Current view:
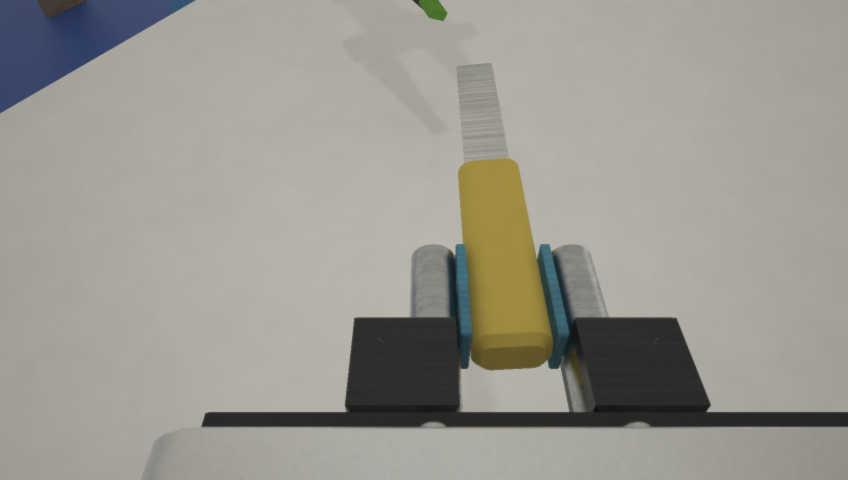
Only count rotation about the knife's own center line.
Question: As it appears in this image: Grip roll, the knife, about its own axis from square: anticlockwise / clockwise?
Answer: Anticlockwise
